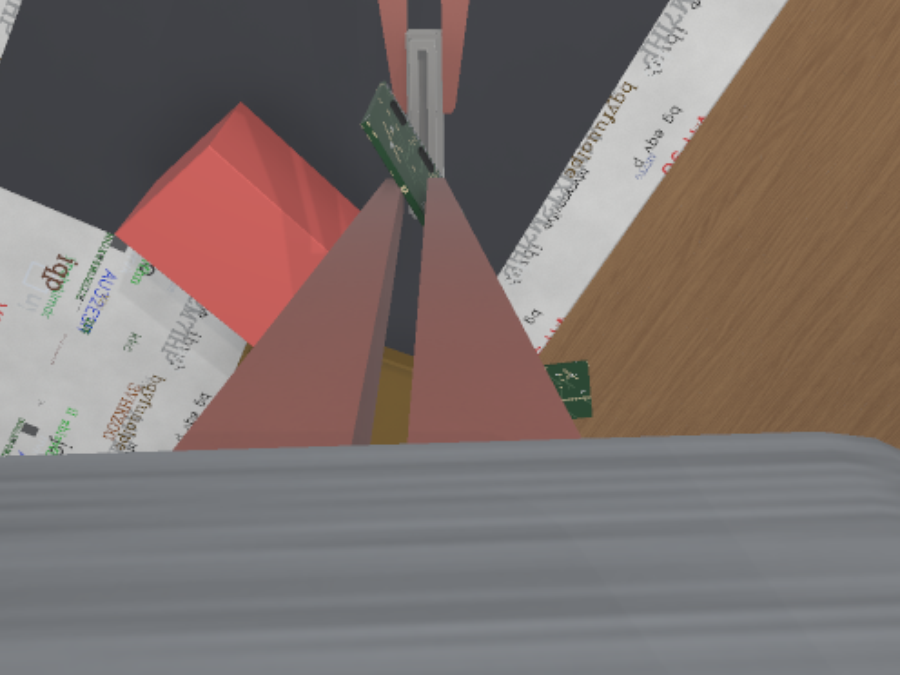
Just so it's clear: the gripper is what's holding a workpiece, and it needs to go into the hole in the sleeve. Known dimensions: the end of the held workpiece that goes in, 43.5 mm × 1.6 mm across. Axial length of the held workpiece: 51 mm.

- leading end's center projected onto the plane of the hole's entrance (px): [423, 149]
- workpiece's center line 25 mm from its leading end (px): [420, 176]
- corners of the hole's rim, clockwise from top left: [417, 50], [426, 49], [429, 210], [420, 210]
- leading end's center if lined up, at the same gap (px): [423, 132]
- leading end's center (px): [423, 150]
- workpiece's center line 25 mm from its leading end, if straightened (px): [418, 174]
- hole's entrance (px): [423, 131]
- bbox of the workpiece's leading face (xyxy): [380, 81, 465, 217]

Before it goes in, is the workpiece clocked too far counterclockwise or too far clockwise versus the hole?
counterclockwise

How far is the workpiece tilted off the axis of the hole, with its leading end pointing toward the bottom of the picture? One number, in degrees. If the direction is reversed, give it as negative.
-1

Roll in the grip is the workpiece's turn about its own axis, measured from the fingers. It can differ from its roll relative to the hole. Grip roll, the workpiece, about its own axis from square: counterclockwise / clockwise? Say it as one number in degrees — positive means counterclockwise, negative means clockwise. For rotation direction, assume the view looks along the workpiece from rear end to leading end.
29

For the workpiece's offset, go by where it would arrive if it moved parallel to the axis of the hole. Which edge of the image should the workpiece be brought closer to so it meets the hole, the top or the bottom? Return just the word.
top
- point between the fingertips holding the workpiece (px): [415, 192]
